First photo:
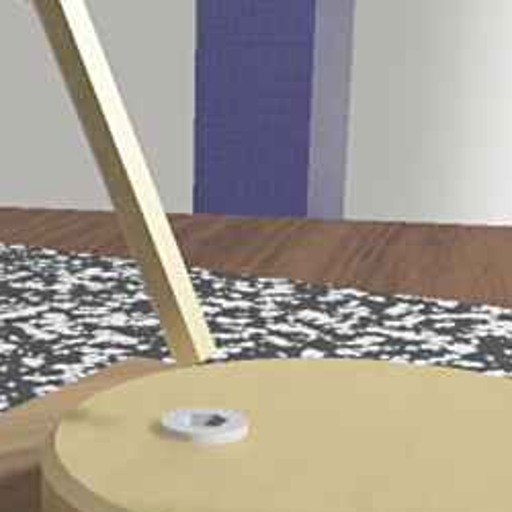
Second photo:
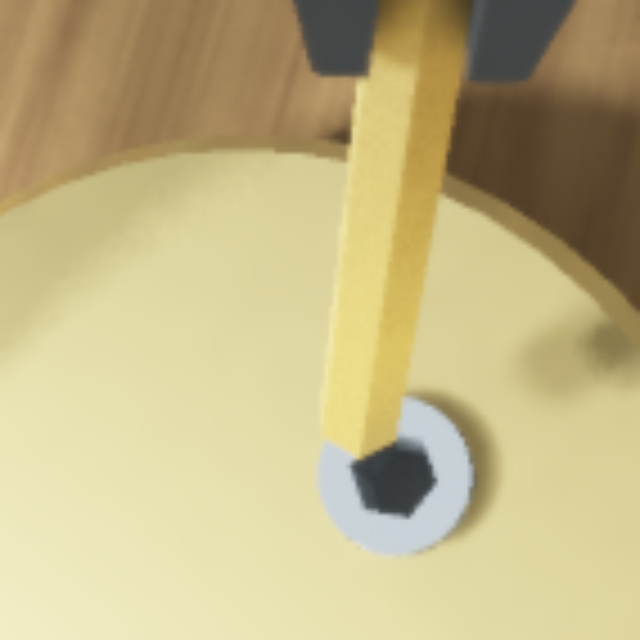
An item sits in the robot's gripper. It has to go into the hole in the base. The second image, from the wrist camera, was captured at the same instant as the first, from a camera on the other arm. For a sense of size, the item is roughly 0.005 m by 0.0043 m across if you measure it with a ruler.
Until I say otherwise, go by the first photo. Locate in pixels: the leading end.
[196, 359]

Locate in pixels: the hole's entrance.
[204, 420]

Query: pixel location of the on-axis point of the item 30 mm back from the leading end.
[93, 94]

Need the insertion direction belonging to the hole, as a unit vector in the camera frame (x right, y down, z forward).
[0.01, 0.95, 0.30]

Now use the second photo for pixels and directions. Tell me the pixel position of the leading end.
[358, 421]

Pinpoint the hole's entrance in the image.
[393, 474]

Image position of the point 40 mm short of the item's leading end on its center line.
[413, 39]

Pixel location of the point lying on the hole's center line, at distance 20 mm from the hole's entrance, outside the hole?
[314, 408]

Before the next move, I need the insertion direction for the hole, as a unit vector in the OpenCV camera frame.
[0.35, 0.40, 0.85]

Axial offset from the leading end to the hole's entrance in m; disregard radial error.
0.0074 m

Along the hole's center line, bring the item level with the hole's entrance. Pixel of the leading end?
[385, 444]

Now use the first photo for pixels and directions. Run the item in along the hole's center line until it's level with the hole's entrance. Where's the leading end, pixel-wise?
[195, 424]

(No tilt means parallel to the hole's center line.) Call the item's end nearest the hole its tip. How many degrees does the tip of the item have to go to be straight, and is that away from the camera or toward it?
2°, away from the camera

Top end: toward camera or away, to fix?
toward

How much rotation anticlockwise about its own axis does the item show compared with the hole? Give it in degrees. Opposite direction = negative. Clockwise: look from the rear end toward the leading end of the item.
-18

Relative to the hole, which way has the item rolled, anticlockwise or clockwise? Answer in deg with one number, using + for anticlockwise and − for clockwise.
-18

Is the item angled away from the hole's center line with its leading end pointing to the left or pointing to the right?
Right

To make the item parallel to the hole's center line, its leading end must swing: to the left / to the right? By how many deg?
Left, 22 degrees

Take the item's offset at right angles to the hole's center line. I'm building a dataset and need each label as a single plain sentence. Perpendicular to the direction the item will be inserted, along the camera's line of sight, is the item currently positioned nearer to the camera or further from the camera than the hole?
It is positioned nearer to the camera.

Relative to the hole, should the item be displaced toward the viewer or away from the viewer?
Away from the viewer
